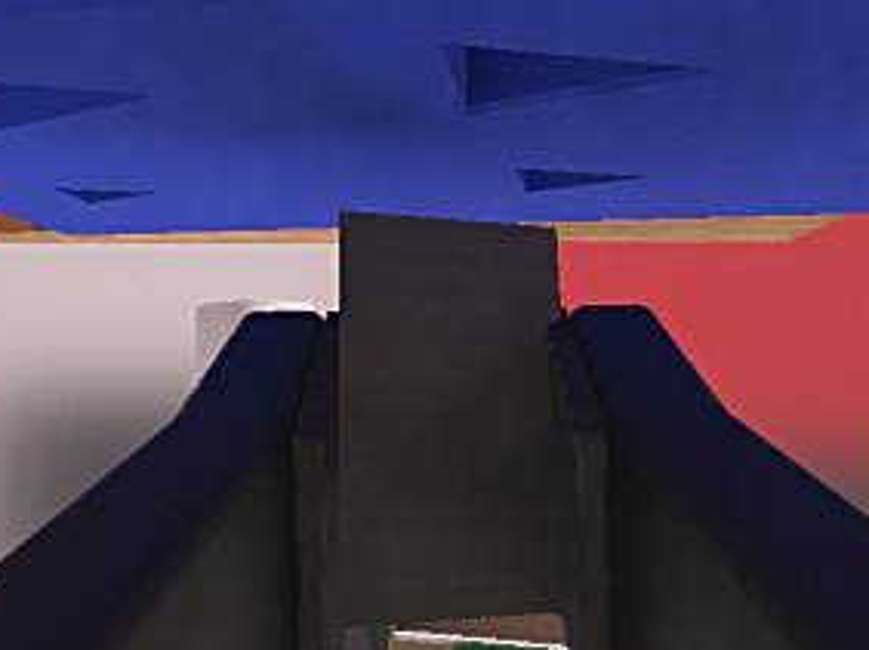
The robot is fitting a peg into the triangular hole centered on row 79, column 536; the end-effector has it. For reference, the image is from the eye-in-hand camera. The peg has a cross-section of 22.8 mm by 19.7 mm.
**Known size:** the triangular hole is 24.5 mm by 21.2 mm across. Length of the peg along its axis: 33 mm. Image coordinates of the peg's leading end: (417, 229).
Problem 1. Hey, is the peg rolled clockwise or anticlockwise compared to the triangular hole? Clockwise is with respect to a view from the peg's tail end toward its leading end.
clockwise
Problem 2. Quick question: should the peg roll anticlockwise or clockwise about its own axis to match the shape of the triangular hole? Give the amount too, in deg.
anticlockwise, 7°
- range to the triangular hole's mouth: 11.6 cm
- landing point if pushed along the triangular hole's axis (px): (416, 130)
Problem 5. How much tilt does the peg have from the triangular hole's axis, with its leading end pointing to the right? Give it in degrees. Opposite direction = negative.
0
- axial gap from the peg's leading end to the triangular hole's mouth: 9.5 mm
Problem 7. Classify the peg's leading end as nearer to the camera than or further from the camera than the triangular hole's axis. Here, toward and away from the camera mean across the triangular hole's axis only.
further
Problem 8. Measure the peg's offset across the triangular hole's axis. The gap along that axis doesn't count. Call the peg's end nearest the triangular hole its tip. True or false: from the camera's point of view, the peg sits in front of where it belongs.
False
